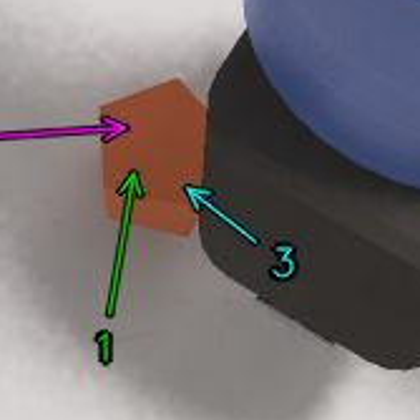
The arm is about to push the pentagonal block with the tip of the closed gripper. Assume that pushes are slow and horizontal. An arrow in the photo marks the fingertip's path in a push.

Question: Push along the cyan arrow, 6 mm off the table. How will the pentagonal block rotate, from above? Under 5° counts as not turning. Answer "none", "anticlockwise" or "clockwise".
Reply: none
